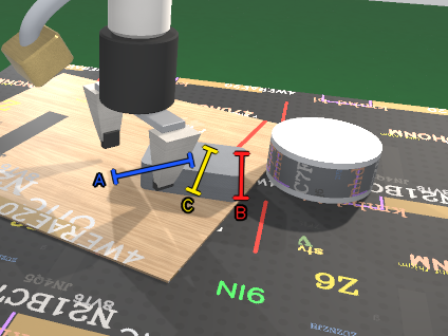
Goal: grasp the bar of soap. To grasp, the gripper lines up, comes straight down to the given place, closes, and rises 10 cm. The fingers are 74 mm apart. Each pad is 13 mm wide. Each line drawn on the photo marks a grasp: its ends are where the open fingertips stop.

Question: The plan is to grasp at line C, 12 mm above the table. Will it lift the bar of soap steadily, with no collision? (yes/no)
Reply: yes
